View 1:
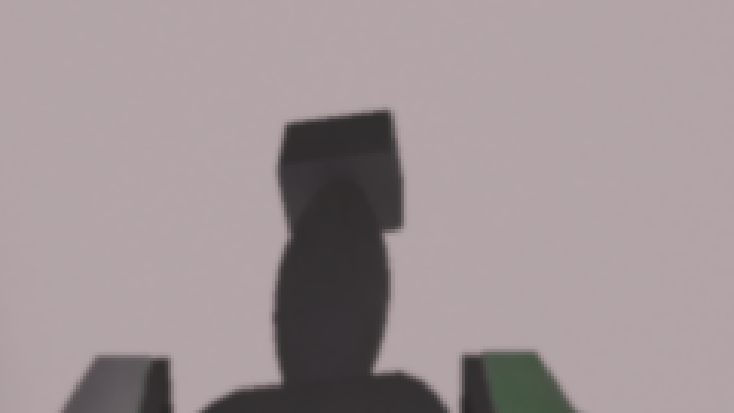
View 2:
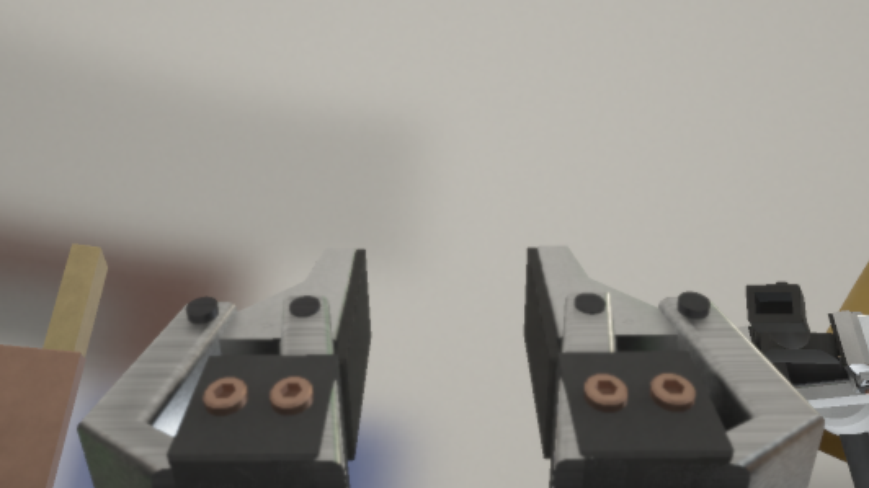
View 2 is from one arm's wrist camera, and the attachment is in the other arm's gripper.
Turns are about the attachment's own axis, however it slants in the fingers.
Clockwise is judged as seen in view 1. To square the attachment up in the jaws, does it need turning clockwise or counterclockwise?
clockwise
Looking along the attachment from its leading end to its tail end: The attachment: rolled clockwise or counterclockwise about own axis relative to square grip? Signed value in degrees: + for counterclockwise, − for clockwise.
-9
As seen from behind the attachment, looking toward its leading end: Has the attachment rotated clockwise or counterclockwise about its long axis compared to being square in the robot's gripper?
counterclockwise
